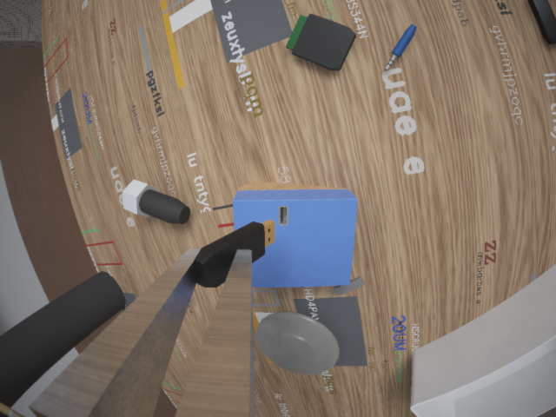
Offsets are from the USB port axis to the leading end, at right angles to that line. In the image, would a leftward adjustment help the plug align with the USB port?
No
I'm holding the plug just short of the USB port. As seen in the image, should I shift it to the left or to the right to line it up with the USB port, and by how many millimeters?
To the right, 7.3 mm
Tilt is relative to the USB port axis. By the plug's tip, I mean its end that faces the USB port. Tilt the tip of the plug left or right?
Left
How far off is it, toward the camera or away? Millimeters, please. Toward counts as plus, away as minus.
+7.6 mm
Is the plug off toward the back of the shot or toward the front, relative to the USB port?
Toward the front
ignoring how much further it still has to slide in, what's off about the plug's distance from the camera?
it's too close
